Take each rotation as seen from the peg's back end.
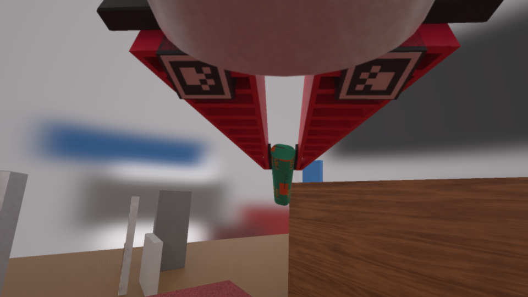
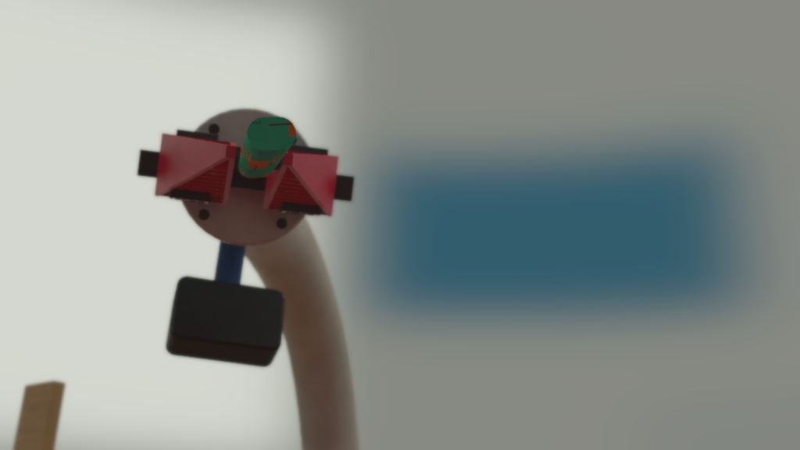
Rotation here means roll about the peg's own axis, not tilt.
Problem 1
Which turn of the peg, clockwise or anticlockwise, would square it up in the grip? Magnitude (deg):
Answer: 11° anticlockwise

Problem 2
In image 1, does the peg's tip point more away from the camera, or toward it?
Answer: away
